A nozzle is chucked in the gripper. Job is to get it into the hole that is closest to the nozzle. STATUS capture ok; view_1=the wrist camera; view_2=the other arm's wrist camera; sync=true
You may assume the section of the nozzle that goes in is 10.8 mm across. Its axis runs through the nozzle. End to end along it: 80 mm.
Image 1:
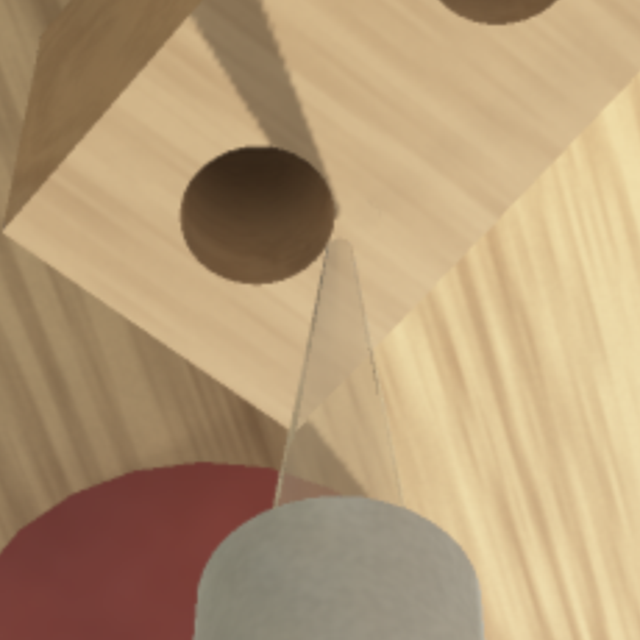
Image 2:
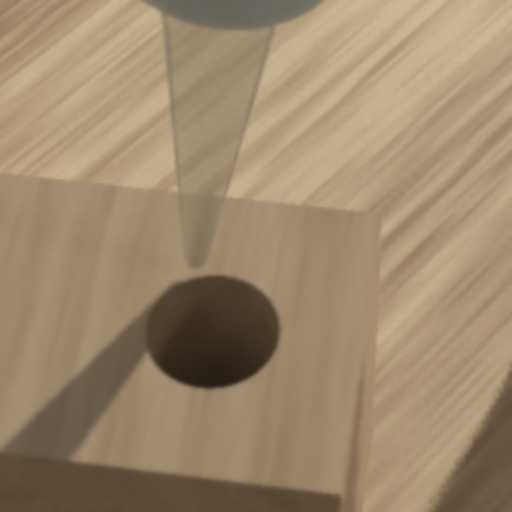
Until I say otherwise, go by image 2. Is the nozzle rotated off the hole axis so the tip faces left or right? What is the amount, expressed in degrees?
7 degrees left

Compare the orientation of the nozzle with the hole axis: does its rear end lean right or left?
Right

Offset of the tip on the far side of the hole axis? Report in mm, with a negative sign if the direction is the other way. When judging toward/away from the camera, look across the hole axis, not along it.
7.0

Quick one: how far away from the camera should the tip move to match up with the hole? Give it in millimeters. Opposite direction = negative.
-7.0
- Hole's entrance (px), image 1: [257, 216]
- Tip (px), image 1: [339, 249]
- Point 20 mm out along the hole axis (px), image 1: [264, 337]
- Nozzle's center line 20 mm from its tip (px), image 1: [339, 399]
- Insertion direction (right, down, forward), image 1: [-0.06, -0.41, 0.91]
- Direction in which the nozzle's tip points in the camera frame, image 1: [0.00, -0.50, 0.87]
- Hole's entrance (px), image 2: [212, 330]
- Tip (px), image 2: [195, 259]
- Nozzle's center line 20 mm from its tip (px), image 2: [208, 124]
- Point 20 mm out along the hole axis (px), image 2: [198, 201]
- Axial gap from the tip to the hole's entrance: 2.1 mm
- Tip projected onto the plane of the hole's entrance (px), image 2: [196, 271]
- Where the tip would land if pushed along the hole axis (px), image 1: [337, 237]
